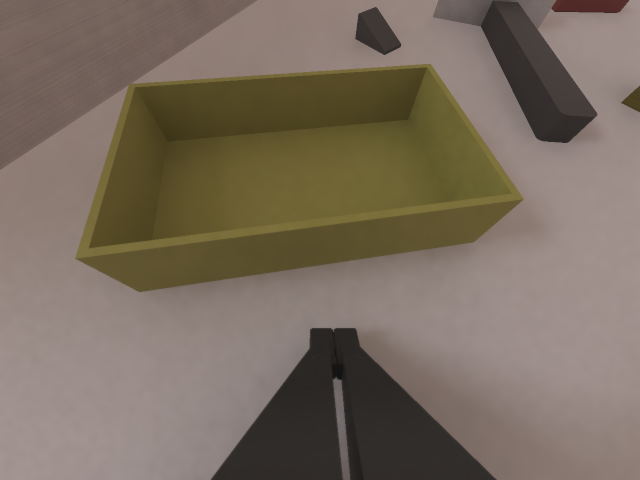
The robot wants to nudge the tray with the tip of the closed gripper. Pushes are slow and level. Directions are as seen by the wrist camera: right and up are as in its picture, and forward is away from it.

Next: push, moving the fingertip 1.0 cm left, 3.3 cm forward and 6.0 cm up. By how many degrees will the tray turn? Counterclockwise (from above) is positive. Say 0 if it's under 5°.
0

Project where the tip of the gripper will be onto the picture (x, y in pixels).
(313, 216)

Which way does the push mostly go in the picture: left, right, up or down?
up

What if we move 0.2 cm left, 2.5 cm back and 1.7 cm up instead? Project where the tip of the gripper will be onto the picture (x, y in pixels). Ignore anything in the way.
(331, 315)

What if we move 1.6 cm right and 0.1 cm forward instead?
(366, 334)

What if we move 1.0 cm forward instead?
(332, 328)
